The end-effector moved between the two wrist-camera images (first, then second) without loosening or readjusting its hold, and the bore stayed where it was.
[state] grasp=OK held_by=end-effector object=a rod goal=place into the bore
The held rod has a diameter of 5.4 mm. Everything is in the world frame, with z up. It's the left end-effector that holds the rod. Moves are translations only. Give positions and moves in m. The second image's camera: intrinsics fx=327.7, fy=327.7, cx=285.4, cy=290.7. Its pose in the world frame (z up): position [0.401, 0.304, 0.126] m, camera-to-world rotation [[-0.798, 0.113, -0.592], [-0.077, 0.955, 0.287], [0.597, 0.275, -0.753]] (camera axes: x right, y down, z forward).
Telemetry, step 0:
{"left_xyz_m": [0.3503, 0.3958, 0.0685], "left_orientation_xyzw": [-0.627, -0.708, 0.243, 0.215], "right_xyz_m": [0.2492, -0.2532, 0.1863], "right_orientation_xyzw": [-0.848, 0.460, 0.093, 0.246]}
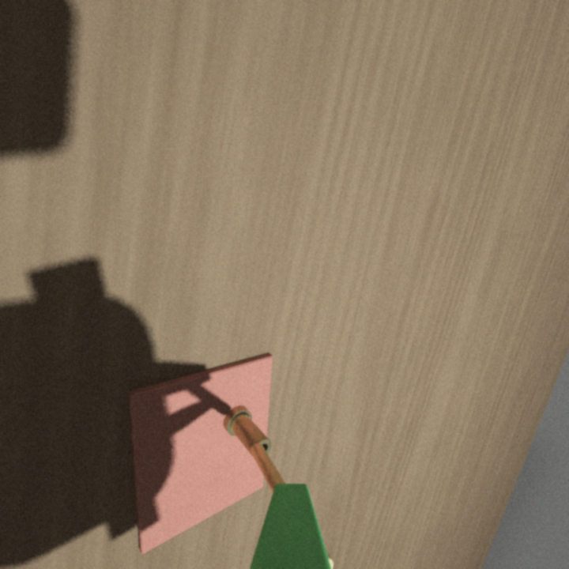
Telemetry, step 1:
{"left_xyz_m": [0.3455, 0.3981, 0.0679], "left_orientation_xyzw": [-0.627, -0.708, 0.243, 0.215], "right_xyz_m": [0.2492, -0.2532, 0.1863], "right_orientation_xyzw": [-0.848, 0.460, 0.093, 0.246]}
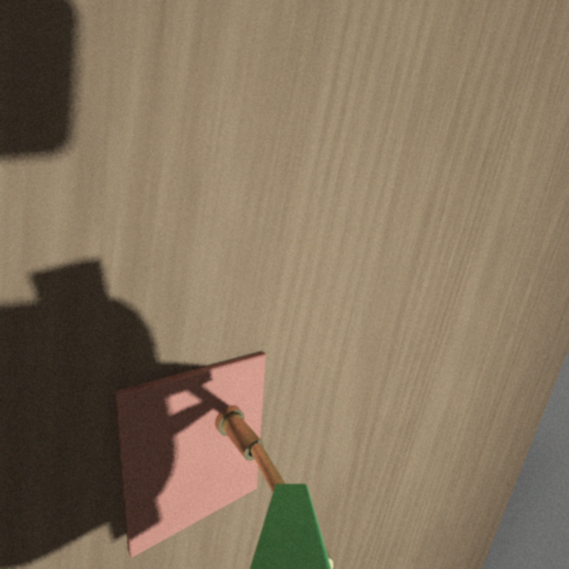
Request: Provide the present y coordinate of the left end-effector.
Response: 0.3981
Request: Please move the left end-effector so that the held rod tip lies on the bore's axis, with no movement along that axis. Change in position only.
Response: [-0.0007, 0.0033, 0.0000]
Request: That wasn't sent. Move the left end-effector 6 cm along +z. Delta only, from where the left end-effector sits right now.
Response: [0.0000, 0.0000, 0.0600]
